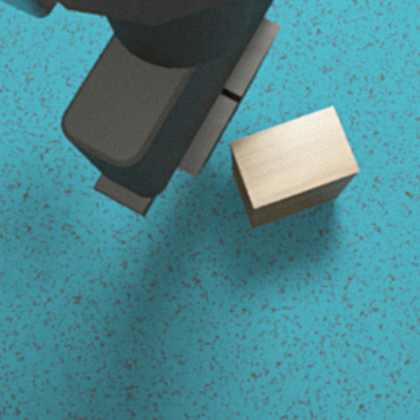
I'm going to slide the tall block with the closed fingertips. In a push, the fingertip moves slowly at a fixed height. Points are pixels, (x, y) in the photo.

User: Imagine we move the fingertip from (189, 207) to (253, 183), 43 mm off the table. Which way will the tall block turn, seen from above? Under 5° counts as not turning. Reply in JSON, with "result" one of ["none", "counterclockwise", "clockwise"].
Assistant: {"result": "none"}
